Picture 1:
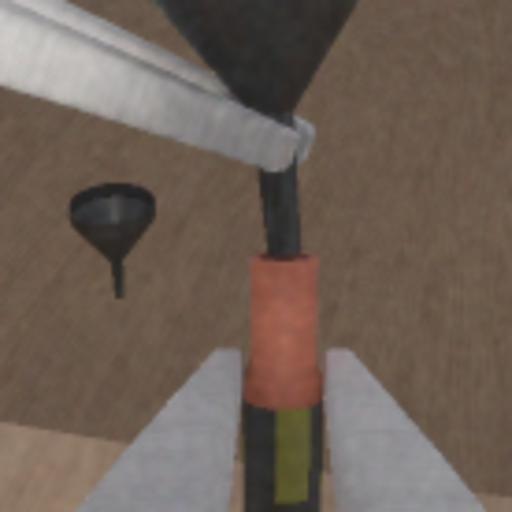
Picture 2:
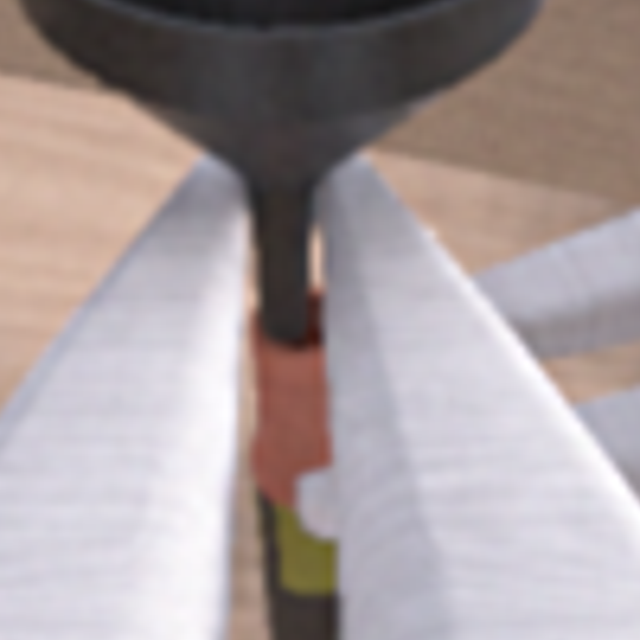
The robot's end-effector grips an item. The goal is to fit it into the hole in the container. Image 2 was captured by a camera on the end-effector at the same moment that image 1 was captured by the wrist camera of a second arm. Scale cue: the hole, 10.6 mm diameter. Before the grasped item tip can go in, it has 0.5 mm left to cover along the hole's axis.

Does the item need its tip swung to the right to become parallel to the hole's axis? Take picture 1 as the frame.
No
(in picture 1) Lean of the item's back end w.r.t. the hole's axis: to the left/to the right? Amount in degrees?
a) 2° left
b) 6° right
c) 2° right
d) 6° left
d
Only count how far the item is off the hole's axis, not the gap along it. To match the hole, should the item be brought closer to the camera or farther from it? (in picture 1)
Closer
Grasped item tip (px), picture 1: x=284, y=251
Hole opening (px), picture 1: x=283, y=256
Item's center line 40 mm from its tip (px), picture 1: x=266, y=50
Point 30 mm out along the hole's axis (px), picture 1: x=285, y=103
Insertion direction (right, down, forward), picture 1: [-0.01, 0.97, 0.25]
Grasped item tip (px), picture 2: x=283, y=321
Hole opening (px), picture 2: x=300, y=321
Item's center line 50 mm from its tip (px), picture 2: x=281, y=18
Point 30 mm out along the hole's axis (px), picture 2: x=289, y=138
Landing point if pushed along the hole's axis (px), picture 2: x=283, y=324
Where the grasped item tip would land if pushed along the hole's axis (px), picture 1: x=284, y=254
